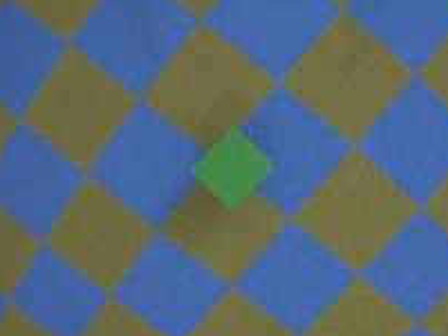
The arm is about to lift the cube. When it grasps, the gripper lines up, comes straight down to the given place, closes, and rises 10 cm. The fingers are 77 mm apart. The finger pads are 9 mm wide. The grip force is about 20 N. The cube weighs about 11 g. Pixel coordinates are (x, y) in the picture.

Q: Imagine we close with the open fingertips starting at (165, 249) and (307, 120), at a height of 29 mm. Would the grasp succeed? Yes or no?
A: No
